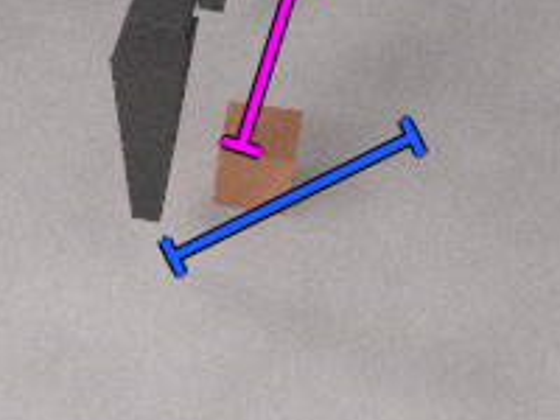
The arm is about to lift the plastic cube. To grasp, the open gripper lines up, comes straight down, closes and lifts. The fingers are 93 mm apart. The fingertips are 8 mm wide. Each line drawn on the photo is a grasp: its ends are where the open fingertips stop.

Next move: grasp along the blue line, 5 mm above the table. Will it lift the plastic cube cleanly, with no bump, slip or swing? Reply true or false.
false
